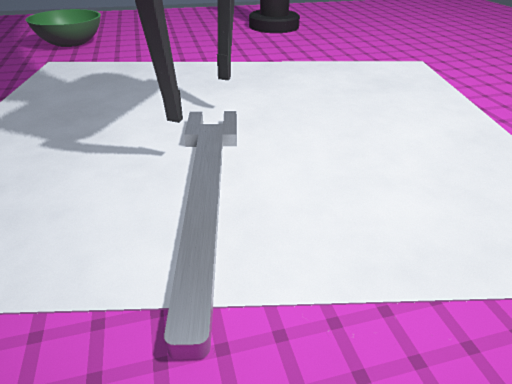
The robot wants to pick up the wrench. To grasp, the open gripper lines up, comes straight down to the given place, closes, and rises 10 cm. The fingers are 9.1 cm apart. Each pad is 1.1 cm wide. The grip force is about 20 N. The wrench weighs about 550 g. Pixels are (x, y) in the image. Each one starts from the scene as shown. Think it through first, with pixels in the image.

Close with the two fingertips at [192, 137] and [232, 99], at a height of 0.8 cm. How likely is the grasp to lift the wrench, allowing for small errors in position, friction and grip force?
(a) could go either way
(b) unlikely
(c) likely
Way in: a finger hits the wrench at [194, 135].
Answer: b

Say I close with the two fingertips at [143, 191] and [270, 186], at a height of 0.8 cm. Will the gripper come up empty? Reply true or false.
Way in: clear.
The fingers overlap it by 0.4 cm from their tips.
Width at the pads: 2.0 cm
Once gripped, the pads press on it head-on.
Weight: about 550 g
Center of mass: [206, 183], 1.0 cm horizontally from the middle of where it's gripped
The pads can hold that.
Answer: false

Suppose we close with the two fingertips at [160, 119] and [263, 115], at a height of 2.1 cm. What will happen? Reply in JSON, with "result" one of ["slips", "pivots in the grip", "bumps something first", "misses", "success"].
Way in: clear.
Between the pads: nothing. They close 0.9 cm short of it.
Answer: {"result": "misses"}

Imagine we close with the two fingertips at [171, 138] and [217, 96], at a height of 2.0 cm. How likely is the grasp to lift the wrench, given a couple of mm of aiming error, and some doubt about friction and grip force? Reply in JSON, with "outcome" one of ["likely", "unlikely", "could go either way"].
Way in: clear.
Between the pads: nothing. They close 0.8 cm short of it.
Answer: {"outcome": "unlikely"}

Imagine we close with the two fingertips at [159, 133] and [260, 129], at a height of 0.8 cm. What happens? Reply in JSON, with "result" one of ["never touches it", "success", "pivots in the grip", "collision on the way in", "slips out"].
Way in: clear.
The fingers overlap it by 0.4 cm from their tips.
Width at the pads: 4.5 cm
Once gripped, the pads press on it head-on.
Weight: about 550 g
Center of mass: [206, 183], 8.0 cm horizontally from the middle of where it's gripped
That's more twist than the pads can resist.
Answer: {"result": "pivots in the grip"}
